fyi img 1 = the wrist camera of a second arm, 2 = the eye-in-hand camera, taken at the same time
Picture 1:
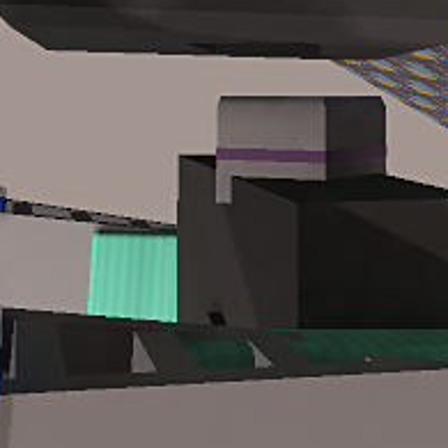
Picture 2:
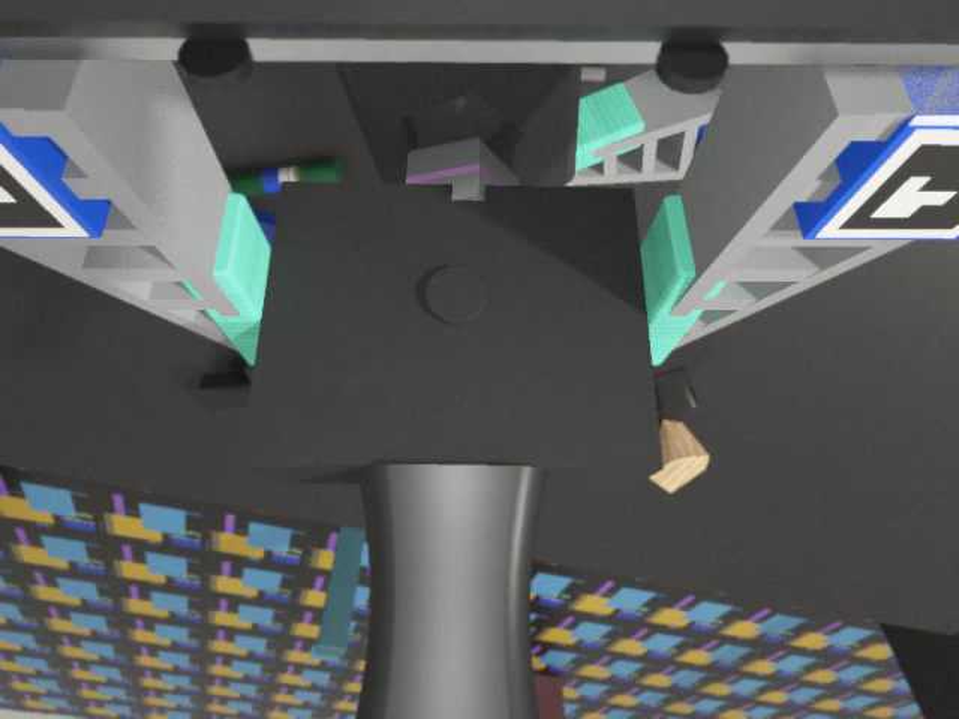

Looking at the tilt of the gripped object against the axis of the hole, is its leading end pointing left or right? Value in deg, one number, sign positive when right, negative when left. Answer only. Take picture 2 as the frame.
1
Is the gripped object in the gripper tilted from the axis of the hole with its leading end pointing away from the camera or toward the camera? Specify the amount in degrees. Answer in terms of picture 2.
2 deg toward
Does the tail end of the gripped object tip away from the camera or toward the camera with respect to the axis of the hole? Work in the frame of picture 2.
Away
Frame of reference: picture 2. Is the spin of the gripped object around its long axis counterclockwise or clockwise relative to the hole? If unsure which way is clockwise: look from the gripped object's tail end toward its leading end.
Clockwise
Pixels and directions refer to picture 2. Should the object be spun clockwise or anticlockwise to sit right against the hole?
anticlockwise
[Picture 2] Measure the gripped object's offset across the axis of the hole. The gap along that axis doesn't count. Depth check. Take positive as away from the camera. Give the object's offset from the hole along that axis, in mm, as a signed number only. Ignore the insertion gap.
+2
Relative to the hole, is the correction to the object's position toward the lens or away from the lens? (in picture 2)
Toward the lens
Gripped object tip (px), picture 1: (294, 96)
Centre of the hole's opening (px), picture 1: (278, 49)
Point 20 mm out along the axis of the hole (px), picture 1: (275, 217)
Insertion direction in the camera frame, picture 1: [0.03, -0.99, 0.13]
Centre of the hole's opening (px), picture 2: (460, 142)
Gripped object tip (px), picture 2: (458, 174)
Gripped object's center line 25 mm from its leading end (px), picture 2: (456, 296)
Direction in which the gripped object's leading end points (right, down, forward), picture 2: [0.01, -0.94, 0.35]
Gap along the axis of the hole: 6 mm
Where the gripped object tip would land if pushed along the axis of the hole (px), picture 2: (458, 150)
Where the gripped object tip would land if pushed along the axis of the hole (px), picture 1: (295, 50)
